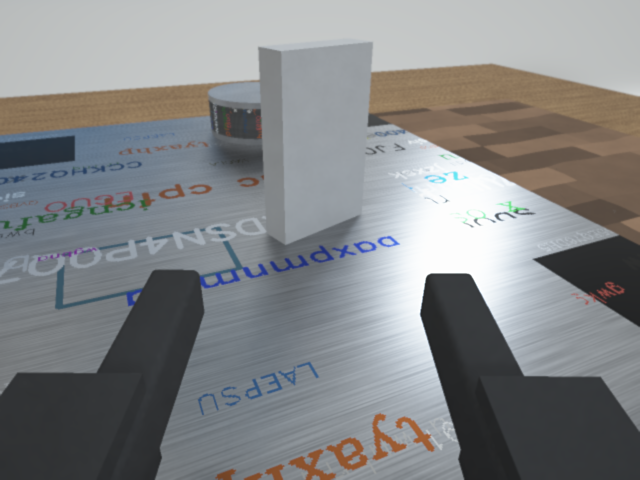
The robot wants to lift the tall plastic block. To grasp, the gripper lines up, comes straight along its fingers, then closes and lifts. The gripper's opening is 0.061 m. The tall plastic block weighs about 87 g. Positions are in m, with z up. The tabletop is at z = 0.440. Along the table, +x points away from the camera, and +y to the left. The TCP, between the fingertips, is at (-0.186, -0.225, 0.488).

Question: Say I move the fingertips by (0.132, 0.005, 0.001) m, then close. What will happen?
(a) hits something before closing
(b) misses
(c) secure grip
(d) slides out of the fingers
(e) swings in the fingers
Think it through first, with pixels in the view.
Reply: Open fingertips: (247, 140) and (364, 141)
Their height above the table: 0.050 m
Way in: clear.
The fingers overlap it by 0.023 m from their tips.
Width at the pads: 0.034 m
Once gripped, the pads press on it head-on.
Weight: about 87 g
Center of mass: (317, 142)
The pads can hold that.
Answer: c

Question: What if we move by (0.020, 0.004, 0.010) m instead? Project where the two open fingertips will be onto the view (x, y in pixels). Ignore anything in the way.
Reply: (200, 227) and (400, 229)

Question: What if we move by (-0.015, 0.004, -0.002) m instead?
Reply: (174, 334) and (415, 336)

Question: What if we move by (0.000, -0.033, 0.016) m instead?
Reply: (322, 242) and (554, 245)

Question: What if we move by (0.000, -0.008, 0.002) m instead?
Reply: (230, 287) and (450, 289)

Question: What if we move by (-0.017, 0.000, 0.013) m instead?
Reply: (180, 290) and (442, 292)

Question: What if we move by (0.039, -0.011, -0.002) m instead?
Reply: (258, 232) and (430, 234)
